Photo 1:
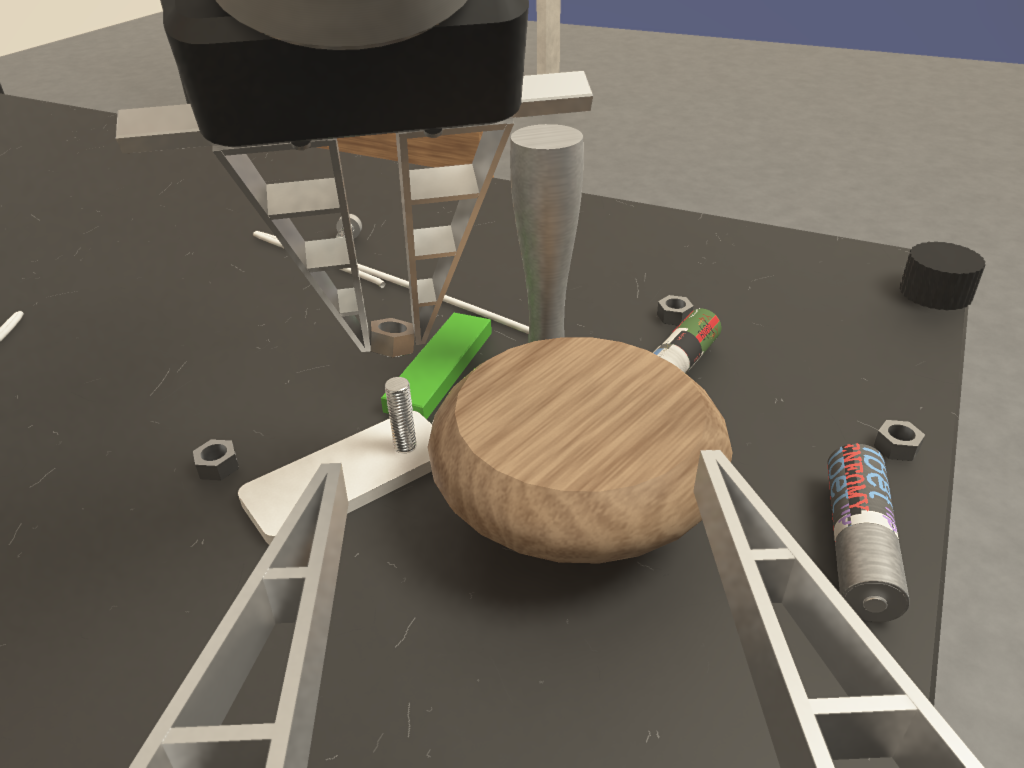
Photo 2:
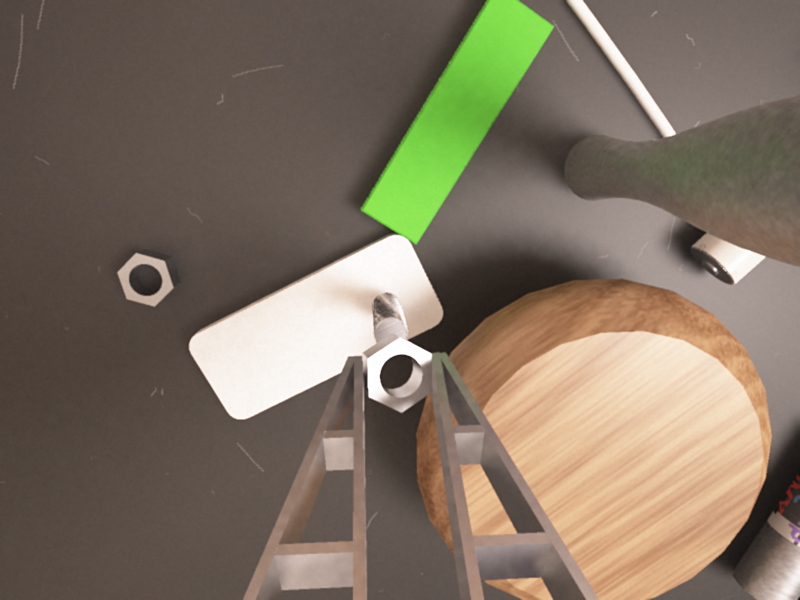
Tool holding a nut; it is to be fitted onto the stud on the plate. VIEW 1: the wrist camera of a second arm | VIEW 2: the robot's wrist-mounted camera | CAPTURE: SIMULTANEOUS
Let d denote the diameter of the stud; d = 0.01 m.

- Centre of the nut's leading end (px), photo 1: (391, 347)
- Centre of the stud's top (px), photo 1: (396, 383)
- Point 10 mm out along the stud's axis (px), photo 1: (394, 363)
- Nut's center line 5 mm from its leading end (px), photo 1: (392, 335)
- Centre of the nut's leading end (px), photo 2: (392, 368)
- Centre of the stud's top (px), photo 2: (390, 334)
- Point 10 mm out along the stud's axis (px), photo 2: (392, 345)
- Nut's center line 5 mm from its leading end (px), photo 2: (397, 372)
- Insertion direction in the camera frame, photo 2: [-0.04, -0.24, 0.97]
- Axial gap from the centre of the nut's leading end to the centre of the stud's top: 19 mm
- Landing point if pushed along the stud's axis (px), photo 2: (389, 344)
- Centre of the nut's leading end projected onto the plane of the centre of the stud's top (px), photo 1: (396, 388)
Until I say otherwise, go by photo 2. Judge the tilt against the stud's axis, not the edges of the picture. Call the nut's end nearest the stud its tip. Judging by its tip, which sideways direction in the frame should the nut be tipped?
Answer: Right
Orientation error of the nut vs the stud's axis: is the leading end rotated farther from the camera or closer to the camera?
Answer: Farther
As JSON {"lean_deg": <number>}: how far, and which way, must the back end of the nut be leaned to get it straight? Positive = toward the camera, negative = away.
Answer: {"lean_deg": -7}
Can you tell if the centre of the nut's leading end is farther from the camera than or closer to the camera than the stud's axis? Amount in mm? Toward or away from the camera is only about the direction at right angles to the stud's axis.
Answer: 3 mm farther
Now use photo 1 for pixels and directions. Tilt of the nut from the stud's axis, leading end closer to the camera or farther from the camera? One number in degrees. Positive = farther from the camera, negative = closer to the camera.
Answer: -8
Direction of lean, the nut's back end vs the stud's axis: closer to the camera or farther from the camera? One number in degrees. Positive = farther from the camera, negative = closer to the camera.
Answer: 8
